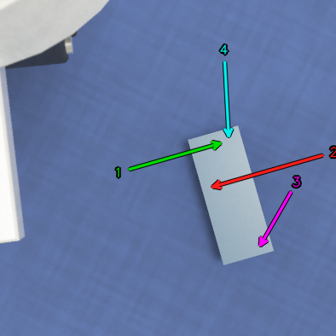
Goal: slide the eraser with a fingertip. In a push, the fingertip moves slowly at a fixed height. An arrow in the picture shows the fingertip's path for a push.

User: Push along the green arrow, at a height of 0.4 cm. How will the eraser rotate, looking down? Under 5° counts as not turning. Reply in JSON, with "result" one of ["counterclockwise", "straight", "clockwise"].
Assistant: {"result": "clockwise"}
